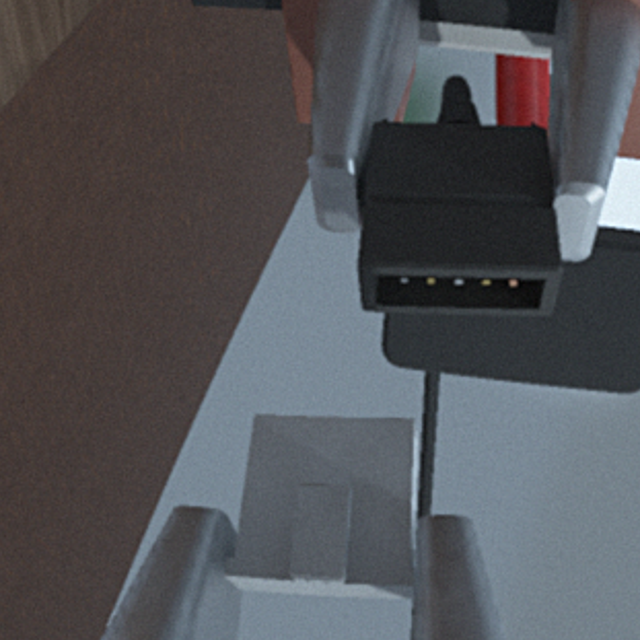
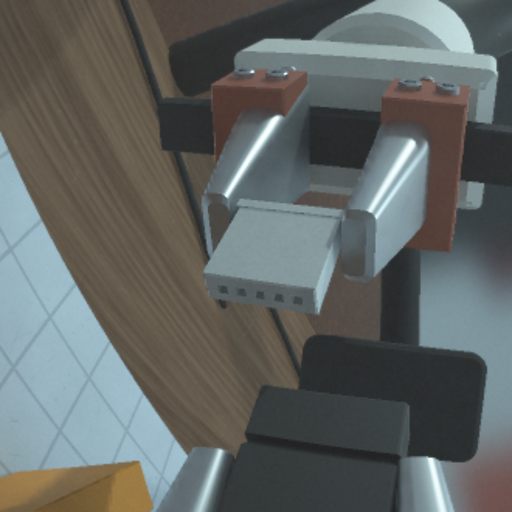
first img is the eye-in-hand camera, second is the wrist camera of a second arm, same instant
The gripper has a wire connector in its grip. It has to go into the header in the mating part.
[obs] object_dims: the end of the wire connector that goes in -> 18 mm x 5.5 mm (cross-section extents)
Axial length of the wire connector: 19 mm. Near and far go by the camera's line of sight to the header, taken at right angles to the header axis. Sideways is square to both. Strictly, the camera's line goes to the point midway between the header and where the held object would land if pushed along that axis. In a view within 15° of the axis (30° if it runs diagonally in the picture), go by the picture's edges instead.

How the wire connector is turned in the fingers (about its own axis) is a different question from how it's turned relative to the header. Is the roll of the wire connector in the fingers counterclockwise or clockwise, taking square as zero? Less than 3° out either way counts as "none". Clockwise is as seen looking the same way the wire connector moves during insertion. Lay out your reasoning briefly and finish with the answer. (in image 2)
Across its leading end, its midline runs from [205, 286] to [316, 303]
Square in the fingers, that would run from [205, 286] to [316, 303]
So it's rolled about 0°
So: none

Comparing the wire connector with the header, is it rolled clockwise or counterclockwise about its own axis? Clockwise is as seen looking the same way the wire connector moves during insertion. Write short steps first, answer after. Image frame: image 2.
Across its leading end, its midline runs from [205, 286] to [316, 303]
Matched to the header, that would run from [206, 288] to [316, 301]
So it's rolled about 3° counterclockwise
So: Counterclockwise

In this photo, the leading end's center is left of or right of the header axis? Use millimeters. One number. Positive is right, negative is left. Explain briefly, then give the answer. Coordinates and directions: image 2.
Leading end at [259, 294], header at [336, 410]
Gap along the axis ≈ 11.0 mm
Pushed straight in, it lands at [235, 350]
Its miss has a component of 115.8 px left
Scale that way ≈ 7.05 px/mm
Offset = 115.8 / 7.05 = 16.4 mm
So: -16.4

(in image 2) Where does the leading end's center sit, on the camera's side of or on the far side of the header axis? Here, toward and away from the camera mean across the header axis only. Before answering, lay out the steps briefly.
Image 2: leading end at [259, 294], header at [336, 410]
Image 1: leading end at [336, 426], header at [458, 293]
Let g be the gap along the axis, d the offset away from image 2's camera, and s the offset to the right in image 2
s ≈ -16.4 mm
In image 2 it looks 13.5 mm out along the axis: 0.85 g - 0.52 d - 0.06 s = 13.5
In image 1 it looks -13.8 mm across the axis (right is positive): -0.31 d + 0.95 s = -13.8
Solving: g = 11.2 mm, d = -5.7 mm
So: Camera's side

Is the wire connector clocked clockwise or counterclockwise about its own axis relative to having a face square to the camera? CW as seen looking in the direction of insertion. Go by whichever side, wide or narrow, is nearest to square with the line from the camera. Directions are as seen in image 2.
Clockwise

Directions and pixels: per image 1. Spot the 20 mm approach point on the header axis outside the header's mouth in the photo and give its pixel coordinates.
[458, 464]

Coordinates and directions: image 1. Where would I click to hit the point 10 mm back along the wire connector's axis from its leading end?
[329, 509]

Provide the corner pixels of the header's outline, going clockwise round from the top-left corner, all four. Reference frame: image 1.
[372, 274], [546, 278], [539, 309], [375, 305]

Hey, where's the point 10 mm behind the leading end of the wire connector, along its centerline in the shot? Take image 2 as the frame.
[278, 251]

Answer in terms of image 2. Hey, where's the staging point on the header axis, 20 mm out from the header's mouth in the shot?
[361, 313]

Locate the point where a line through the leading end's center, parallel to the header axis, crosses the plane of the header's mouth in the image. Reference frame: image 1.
[344, 344]
